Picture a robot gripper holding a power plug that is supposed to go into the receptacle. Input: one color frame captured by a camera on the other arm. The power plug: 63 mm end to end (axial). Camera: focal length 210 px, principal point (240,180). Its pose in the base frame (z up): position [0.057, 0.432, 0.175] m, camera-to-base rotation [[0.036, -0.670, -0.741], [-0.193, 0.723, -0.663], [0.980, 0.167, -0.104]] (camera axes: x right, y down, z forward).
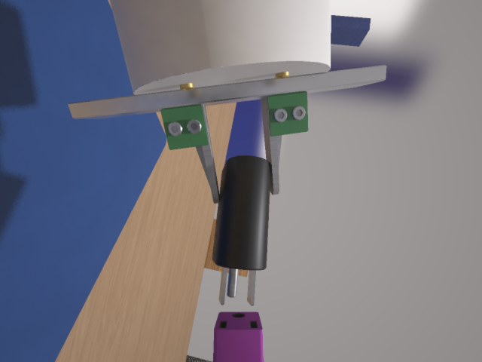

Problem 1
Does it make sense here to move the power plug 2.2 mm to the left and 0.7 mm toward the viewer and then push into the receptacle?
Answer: No. That move goes the wrong way. Swing the power plug's back end 4.8° to the left, pivoting on its tip. Turn it 12.6° clockwise, as seen from its back end. Move the power plug 2.2 mm to the right and 0.7 mm toward the viewer. Then slide it straight in.

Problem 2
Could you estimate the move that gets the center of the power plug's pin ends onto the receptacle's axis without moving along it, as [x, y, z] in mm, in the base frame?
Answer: [0.6, -0.2, 2.2]

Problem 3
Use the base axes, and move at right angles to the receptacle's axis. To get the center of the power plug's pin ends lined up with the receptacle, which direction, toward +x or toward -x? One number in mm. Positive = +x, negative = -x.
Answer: 0.6

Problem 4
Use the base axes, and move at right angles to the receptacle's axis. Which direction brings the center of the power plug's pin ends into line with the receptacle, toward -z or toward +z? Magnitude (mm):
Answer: +z, 2.2 mm

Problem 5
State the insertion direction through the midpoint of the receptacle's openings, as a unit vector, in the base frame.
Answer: [-0.44, 0.88, 0.19]

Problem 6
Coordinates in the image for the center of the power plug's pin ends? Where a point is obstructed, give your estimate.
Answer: (233,300)

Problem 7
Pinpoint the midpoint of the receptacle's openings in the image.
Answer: (238,319)

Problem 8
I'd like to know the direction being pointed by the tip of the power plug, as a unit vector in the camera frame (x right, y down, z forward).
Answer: [-0.08, 0.96, -0.28]

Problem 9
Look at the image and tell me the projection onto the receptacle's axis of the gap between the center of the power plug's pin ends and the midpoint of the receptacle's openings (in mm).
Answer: 7.6 mm

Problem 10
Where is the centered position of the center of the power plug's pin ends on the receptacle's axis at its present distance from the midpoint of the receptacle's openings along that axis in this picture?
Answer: (238,300)

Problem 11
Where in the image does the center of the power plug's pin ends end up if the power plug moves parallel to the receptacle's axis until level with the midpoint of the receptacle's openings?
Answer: (233,319)

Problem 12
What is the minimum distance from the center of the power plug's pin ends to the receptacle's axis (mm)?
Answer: 2.3 mm
